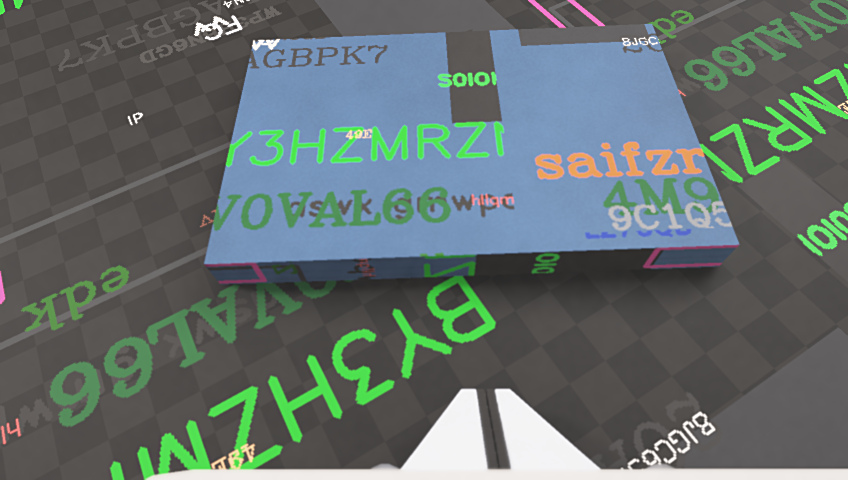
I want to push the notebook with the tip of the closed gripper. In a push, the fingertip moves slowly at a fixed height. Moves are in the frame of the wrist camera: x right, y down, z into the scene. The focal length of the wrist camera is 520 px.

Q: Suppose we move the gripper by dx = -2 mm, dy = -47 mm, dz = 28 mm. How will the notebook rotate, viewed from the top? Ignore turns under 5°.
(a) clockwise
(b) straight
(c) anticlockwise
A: b
